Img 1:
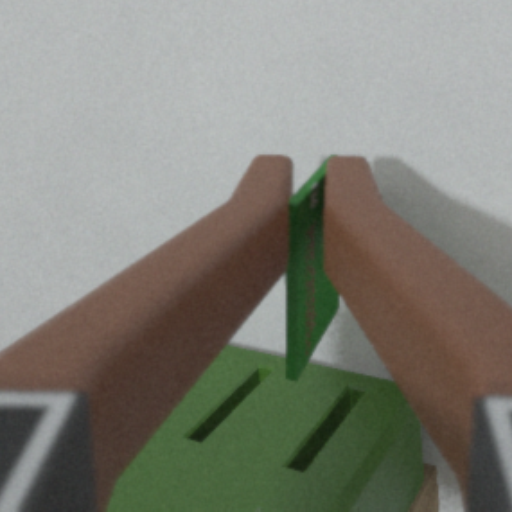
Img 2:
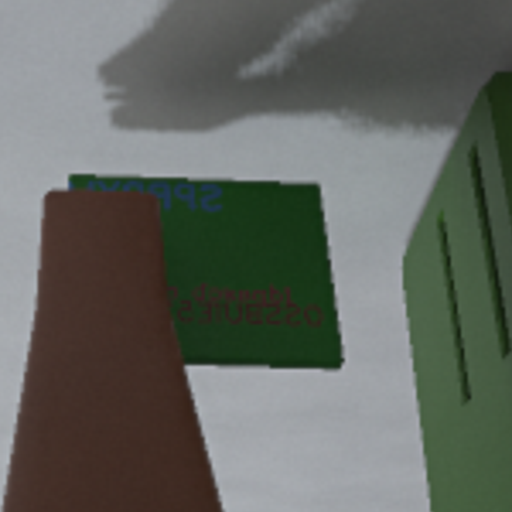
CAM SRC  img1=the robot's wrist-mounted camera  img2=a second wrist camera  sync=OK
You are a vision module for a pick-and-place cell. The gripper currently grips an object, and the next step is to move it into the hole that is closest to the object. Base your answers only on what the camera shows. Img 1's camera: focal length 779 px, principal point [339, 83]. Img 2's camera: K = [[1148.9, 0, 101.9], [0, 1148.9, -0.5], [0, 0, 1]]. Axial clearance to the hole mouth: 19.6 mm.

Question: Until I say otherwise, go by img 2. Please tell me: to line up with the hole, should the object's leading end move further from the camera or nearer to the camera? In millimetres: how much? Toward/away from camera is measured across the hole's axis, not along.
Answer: further, 2.0 mm

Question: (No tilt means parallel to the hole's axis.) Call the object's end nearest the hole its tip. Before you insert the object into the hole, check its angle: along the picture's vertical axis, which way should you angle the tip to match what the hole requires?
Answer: Up

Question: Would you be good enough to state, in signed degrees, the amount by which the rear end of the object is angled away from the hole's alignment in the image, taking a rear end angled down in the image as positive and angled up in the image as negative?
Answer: -2°

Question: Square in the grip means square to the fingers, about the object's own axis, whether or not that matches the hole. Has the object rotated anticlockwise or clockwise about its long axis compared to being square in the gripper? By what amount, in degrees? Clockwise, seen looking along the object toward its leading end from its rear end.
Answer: clockwise, 17°

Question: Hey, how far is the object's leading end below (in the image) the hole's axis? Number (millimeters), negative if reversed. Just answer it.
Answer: 3.0

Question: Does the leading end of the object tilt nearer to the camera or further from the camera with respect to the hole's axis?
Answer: further

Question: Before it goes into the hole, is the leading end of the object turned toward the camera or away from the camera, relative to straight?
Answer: away

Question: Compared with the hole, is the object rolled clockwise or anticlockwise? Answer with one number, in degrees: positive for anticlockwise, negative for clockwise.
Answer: 10
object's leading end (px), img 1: [314, 342]
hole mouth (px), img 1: [327, 424]
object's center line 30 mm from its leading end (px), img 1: [315, 187]
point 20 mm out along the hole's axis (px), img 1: [319, 329]
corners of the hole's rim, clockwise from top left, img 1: [349, 386], [364, 389], [303, 470], [285, 465]
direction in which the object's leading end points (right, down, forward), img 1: [-0.01, 0.97, 0.25]
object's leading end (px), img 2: [330, 271]
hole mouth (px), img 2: [488, 246]
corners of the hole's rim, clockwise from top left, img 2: [475, 145], [509, 346], [502, 355], [469, 157]
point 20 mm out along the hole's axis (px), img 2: [323, 246]
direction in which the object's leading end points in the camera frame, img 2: [1.00, 0.04, 0.03]
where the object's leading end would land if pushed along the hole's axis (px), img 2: [494, 271]
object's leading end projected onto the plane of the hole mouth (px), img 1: [323, 437]

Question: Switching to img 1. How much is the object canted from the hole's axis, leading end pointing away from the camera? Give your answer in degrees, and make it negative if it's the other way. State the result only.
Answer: 3
